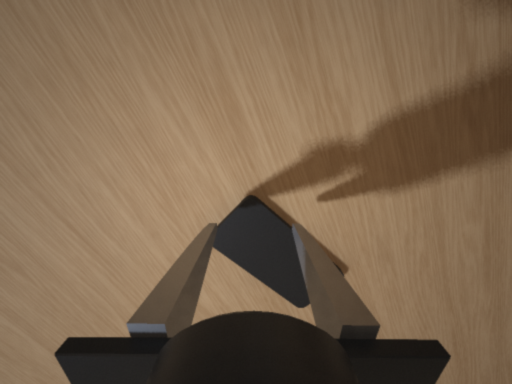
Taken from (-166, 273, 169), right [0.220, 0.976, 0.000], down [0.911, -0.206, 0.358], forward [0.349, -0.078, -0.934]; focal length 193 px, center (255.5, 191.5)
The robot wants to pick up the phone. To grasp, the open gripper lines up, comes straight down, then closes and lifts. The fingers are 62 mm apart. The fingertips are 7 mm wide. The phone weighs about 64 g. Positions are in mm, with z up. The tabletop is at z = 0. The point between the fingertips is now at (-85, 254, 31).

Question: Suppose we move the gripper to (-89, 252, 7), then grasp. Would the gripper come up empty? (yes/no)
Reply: yes
